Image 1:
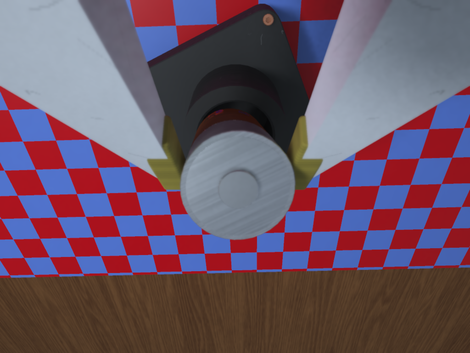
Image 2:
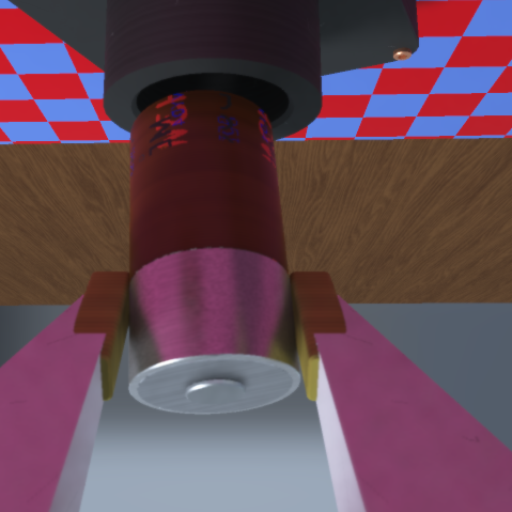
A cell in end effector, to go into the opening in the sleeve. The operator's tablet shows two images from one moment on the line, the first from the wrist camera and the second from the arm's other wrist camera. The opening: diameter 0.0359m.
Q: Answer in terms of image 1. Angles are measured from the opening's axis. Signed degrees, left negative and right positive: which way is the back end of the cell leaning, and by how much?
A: +3°
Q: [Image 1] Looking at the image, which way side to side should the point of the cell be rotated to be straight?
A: Right
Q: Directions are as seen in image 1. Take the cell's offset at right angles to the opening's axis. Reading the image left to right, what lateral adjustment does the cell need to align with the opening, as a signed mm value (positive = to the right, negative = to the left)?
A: +2.6 mm
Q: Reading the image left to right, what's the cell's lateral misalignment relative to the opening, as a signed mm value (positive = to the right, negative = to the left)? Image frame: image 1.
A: -2.6 mm
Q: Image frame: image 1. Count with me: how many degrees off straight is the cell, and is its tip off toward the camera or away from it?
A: 17 degrees, away from the camera.
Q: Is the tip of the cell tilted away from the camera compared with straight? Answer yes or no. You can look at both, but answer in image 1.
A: yes
